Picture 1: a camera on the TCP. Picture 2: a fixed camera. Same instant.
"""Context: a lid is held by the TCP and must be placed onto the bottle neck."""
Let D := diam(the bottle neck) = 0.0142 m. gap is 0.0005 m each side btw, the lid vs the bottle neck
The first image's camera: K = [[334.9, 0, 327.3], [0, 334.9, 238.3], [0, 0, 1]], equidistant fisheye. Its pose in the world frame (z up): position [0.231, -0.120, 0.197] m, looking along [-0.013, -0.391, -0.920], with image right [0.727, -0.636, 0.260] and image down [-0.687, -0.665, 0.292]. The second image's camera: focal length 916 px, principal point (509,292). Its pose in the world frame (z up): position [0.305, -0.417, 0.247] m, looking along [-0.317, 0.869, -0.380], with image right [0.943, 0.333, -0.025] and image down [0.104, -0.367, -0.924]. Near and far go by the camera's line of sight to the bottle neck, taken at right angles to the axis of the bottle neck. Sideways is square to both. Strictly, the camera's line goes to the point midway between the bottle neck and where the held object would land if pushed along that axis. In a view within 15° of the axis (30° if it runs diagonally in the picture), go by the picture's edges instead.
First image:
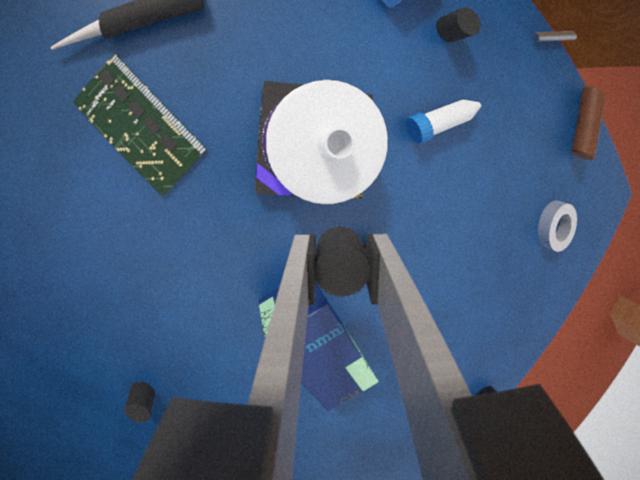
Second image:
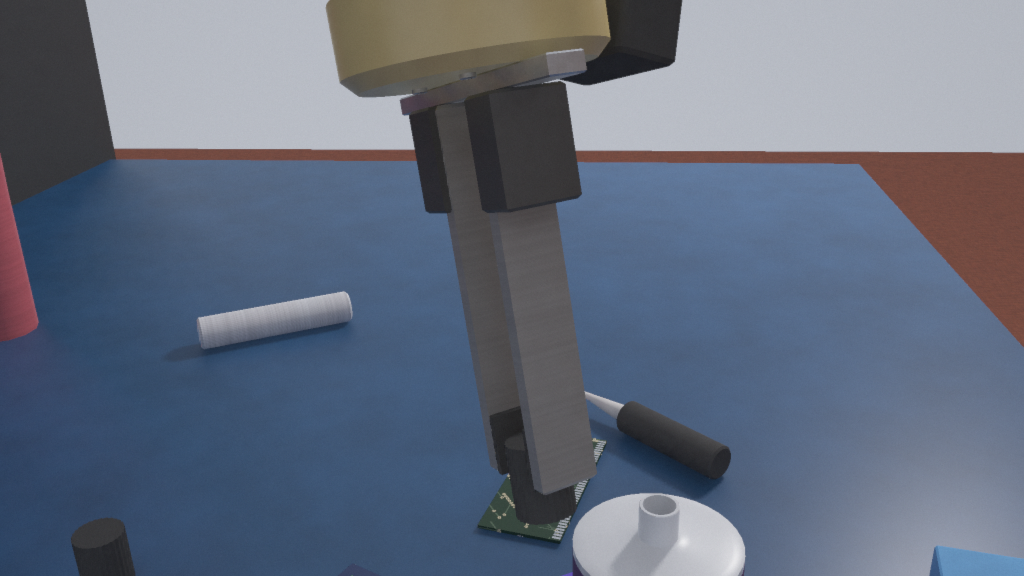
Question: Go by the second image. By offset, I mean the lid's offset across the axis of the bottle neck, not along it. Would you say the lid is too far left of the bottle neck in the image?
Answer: Yes
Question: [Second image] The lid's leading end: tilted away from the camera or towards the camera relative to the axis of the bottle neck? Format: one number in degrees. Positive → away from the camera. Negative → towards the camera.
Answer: -12
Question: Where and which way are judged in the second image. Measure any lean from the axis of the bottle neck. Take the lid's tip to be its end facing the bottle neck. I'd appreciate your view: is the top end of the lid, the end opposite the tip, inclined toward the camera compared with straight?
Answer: No
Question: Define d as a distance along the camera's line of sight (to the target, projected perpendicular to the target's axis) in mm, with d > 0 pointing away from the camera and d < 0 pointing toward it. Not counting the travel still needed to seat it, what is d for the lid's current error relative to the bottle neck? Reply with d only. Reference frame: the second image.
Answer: -23
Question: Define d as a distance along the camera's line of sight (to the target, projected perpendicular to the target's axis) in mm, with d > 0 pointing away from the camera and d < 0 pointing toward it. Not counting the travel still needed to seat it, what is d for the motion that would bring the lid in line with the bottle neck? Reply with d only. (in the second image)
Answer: 23
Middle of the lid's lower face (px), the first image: (339,248)
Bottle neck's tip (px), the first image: (339,143)
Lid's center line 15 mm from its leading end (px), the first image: (341,261)
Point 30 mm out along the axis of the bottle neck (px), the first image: (365,145)
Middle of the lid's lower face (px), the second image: (546,511)
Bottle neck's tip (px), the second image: (659,504)
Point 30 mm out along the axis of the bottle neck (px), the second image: (662,429)
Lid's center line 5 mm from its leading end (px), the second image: (544,496)
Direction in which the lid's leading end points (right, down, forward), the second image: [0.16, 0.97, 0.16]
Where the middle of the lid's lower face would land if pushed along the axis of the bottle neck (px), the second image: (547,541)
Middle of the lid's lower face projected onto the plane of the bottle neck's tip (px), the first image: (332,240)
